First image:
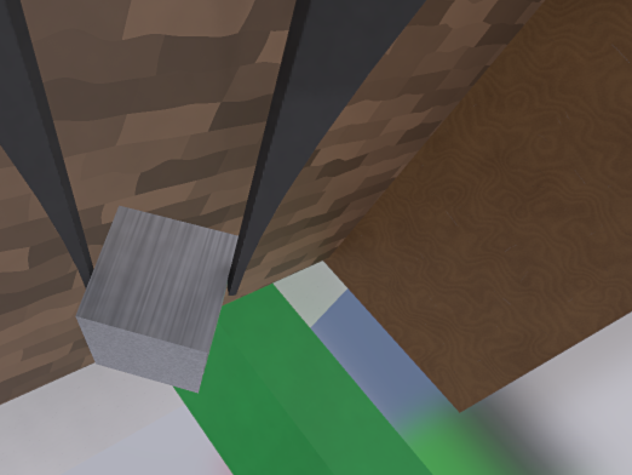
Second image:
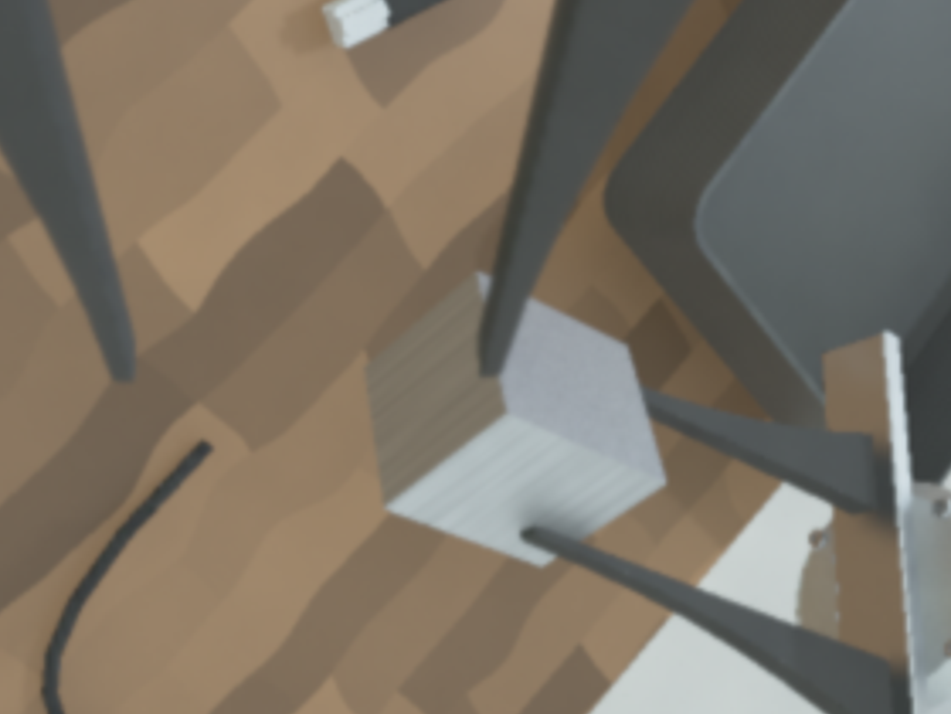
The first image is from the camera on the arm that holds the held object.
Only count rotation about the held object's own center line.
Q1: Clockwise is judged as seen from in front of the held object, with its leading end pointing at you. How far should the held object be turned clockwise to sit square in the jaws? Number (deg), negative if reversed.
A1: 17
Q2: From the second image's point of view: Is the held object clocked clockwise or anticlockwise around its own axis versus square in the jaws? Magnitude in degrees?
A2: 17 degrees anticlockwise
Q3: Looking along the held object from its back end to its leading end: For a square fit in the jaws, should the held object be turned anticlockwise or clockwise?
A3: Anticlockwise
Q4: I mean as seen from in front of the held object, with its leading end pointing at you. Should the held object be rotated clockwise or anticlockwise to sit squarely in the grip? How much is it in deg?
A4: 17 degrees clockwise
